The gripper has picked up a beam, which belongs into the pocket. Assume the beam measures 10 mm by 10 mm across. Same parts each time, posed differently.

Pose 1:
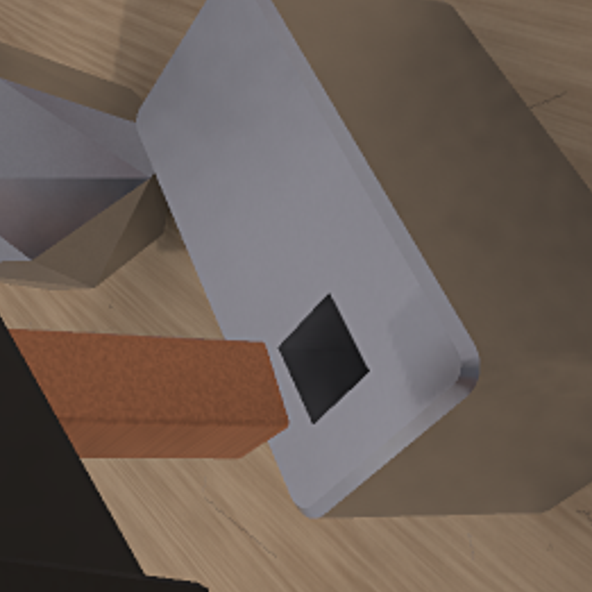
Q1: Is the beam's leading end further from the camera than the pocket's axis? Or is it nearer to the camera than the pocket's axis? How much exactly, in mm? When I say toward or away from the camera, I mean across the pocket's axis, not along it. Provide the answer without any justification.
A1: Nearer, 8 mm

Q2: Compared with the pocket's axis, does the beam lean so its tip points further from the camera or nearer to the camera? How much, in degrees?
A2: 0 degrees
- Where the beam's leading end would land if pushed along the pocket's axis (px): (367,403)
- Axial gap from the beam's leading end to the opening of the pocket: 16 mm

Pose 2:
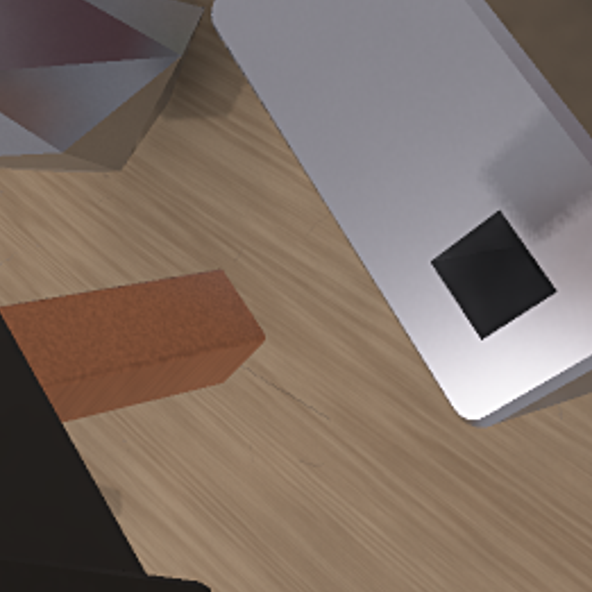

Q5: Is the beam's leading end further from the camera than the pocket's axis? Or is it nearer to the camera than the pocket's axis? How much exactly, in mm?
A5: Further, 13 mm

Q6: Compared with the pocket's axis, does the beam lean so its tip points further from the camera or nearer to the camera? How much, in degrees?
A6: Nearer, 1 degree
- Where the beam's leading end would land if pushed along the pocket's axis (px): (400,290)
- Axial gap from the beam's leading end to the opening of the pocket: 33 mm

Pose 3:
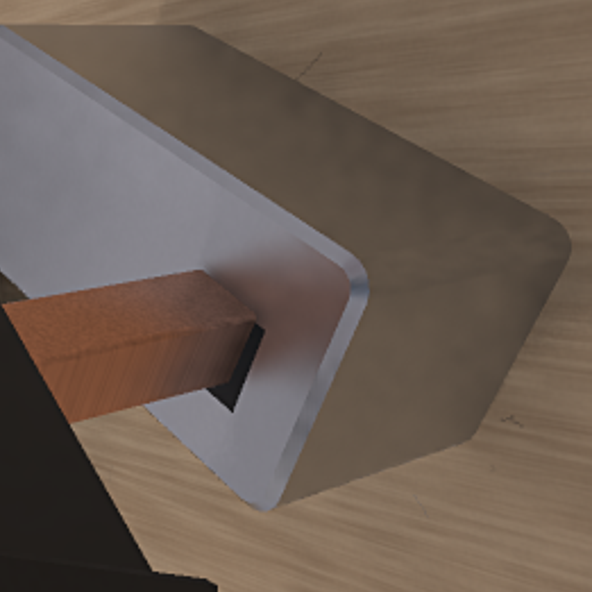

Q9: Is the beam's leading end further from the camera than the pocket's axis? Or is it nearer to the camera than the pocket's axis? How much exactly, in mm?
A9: Nearer, 1 mm

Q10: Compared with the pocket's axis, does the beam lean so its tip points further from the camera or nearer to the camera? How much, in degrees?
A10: Further, 1 degree
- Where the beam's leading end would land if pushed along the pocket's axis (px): (215,325)
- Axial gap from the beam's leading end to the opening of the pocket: 0 mm
